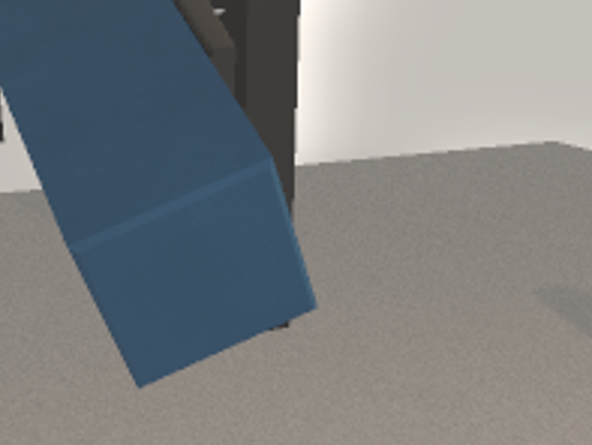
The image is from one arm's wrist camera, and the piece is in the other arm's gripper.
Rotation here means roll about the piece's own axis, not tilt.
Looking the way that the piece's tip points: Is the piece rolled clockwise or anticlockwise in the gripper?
Clockwise
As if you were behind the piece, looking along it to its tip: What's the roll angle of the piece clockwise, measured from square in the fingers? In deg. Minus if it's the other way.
18
